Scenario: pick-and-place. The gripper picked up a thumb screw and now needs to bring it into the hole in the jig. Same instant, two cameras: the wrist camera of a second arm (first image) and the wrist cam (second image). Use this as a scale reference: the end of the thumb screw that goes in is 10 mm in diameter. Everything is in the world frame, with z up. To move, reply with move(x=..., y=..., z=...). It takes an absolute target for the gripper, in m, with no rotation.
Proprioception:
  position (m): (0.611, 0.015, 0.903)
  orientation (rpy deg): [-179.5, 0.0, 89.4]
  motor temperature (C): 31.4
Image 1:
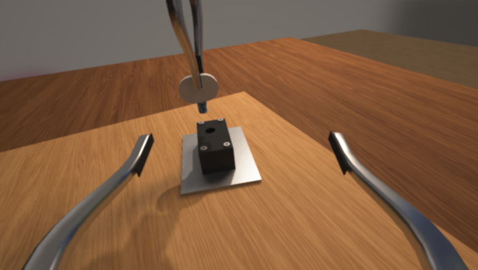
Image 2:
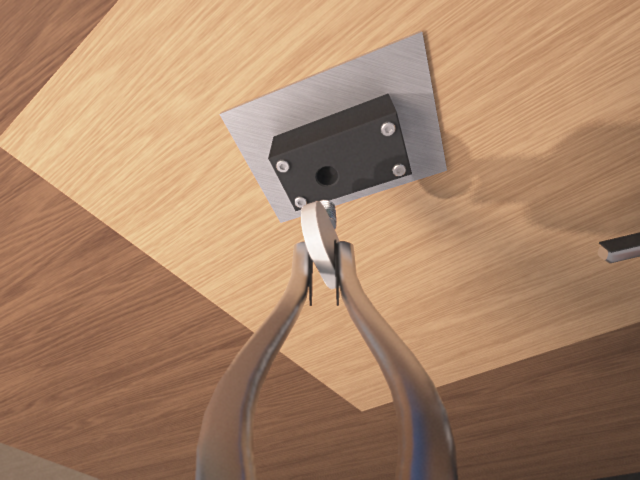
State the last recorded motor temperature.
31.4 C
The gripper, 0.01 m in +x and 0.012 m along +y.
move(x=0.621, y=0.027, z=0.903)
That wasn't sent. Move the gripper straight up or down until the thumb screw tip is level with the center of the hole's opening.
move(x=0.611, y=0.015, z=0.882)
